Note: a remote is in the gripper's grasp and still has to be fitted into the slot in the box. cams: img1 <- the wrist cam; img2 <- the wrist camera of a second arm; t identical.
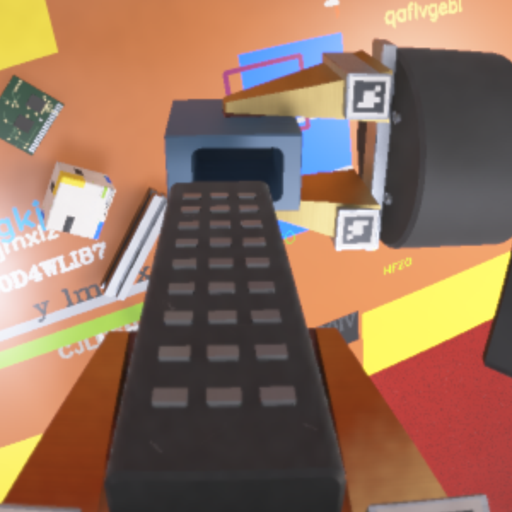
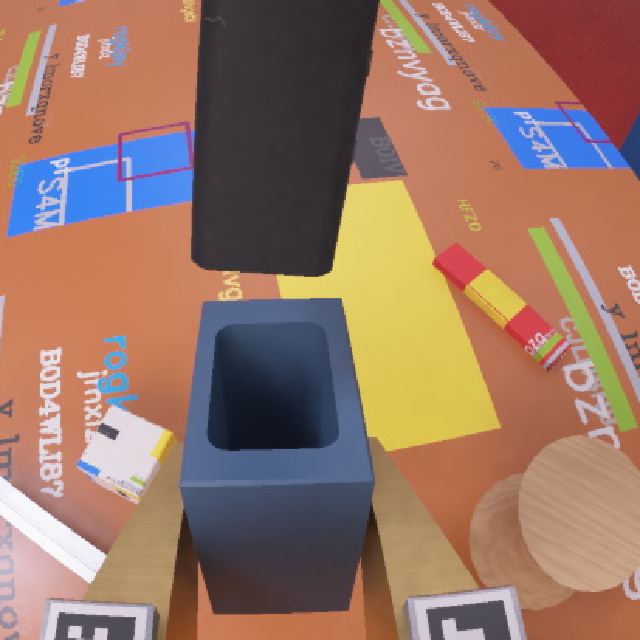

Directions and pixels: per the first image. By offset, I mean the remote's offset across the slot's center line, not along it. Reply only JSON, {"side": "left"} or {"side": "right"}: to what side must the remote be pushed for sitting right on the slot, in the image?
{"side": "right"}
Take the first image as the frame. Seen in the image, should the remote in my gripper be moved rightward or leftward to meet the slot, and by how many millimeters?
Rightward, 6.6 mm
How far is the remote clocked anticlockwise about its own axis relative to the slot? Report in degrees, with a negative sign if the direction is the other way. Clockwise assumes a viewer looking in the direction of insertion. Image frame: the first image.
0
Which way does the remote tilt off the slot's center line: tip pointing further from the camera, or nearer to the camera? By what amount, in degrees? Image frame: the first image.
7 deg further
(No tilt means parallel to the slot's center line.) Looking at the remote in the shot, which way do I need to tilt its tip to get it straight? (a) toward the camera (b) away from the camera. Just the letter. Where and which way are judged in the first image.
a
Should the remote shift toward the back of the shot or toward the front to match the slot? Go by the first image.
Toward the front
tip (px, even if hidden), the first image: (219, 210)
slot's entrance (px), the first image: (237, 175)
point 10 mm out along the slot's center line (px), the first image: (238, 186)
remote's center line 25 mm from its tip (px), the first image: (220, 239)
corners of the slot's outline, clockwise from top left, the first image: (190, 148), (284, 147), (282, 202), (192, 203)
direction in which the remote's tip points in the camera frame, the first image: [0.01, -0.41, 0.91]
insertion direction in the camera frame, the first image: [0.01, -0.52, 0.86]
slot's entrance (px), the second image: (271, 378)
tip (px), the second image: (261, 224)
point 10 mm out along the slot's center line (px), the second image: (270, 334)
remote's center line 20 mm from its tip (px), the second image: (274, 102)
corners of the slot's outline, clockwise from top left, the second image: (217, 324), (324, 321), (341, 447), (205, 451)
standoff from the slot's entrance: 26.8 mm
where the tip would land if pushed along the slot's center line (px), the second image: (266, 354)
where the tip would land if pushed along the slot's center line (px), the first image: (219, 178)
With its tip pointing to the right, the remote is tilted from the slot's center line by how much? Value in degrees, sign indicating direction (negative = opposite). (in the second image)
-7
